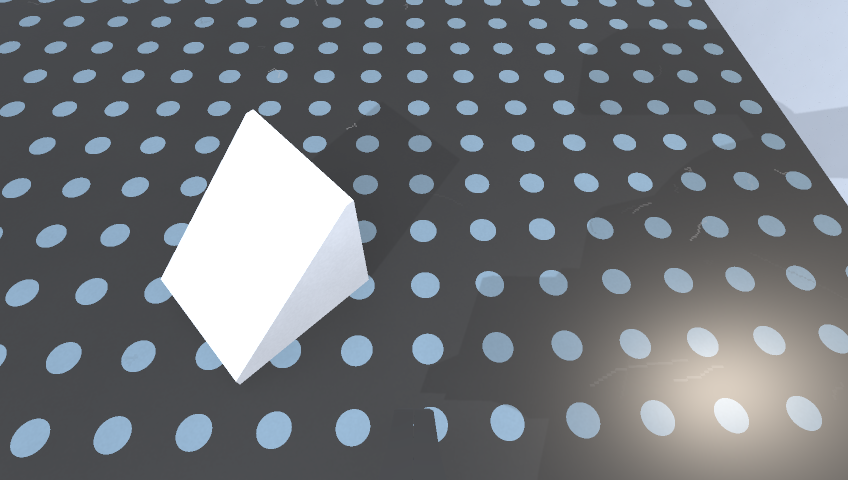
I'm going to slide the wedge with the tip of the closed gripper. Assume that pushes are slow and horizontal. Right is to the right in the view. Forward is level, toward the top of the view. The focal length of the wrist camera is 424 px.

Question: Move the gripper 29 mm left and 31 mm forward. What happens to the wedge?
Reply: It slides along with almost no turn.

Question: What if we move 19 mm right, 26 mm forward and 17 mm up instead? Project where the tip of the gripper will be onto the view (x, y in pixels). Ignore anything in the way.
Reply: (498, 281)

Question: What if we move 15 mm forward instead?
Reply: (414, 350)
